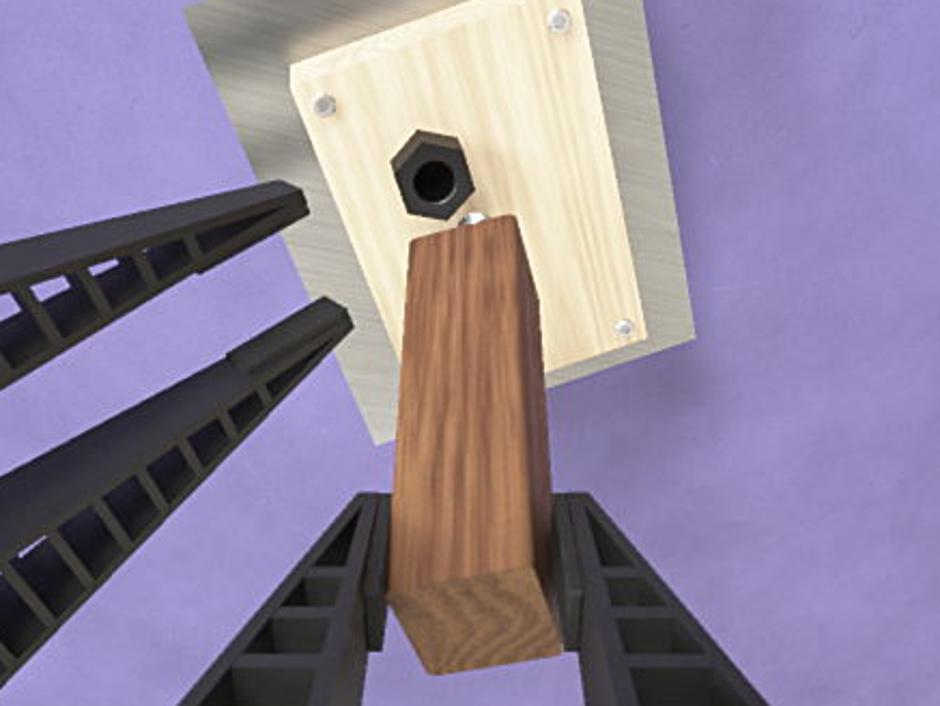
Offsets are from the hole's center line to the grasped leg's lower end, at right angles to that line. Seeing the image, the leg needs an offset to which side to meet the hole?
The left
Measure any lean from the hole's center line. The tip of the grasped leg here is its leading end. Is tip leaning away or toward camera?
toward
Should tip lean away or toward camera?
away
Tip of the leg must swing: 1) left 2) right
1
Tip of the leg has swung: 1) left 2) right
2
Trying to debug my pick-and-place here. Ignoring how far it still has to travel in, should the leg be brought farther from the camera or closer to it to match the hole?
Closer
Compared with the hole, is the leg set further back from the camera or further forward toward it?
Further back
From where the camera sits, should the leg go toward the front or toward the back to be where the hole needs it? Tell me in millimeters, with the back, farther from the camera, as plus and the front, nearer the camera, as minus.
-2.6 mm
